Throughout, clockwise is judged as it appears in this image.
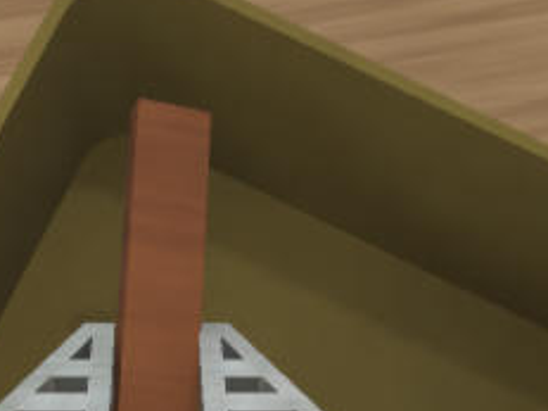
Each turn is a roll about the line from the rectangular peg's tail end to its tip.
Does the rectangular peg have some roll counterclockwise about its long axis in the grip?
No
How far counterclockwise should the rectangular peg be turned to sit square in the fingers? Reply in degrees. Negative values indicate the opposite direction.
17.2
